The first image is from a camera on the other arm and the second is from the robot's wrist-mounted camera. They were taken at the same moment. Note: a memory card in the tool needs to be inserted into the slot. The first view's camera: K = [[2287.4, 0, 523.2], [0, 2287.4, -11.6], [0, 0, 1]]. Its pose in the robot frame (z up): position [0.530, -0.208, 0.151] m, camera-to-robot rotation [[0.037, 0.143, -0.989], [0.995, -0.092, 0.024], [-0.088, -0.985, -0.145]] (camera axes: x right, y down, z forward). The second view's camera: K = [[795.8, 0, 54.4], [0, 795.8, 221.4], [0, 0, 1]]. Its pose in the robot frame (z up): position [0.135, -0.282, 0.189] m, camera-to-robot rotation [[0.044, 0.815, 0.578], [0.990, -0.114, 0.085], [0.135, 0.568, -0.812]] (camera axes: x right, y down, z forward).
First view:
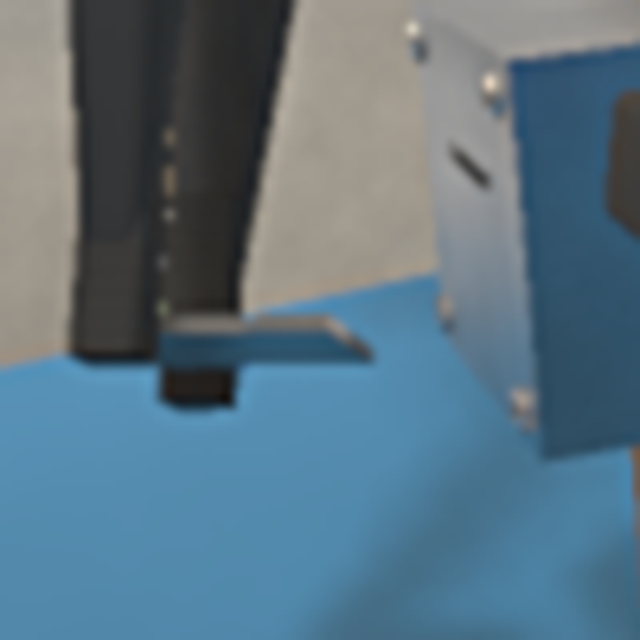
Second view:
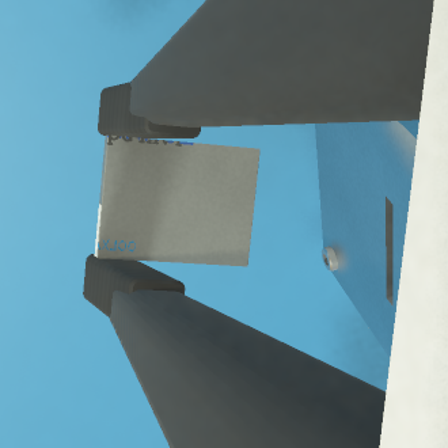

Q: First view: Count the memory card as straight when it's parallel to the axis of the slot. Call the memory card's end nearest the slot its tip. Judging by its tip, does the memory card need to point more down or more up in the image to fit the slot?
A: up
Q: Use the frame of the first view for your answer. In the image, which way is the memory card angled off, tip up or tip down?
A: Tip down
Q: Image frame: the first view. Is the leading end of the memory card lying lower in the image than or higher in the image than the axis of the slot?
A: lower
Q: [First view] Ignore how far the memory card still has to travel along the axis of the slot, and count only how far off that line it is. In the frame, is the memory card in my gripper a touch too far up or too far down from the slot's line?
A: down
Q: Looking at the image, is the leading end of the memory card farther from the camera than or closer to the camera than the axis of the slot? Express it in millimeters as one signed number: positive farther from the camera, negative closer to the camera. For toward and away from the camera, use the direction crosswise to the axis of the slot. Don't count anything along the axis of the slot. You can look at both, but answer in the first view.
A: 7
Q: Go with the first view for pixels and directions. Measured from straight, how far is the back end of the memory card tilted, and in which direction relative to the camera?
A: 23.7°, away from the camera
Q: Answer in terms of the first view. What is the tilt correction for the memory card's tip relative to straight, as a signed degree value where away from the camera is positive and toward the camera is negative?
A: +23.7°
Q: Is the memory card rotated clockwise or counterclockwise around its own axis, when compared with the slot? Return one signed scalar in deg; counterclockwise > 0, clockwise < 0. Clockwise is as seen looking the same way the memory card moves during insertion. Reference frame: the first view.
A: 28.9
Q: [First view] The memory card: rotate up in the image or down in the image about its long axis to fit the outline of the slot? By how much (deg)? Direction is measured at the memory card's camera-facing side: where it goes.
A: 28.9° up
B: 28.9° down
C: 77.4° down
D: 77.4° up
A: B
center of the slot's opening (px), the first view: [469, 167]
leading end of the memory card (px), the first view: [351, 339]
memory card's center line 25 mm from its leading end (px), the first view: [176, 343]
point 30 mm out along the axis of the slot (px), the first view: [249, 198]
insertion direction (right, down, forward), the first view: [0.97, -0.12, 0.23]
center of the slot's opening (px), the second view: [389, 253]
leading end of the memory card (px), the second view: [252, 207]
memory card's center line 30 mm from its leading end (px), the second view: [110, 197]
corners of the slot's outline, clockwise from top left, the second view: [385, 196], [393, 204], [393, 307], [386, 297]
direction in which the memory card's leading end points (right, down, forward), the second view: [0.98, 0.06, 0.21]
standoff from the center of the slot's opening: 18 mm
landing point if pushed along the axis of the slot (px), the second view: [338, 182]
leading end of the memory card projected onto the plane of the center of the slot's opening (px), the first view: [481, 318]
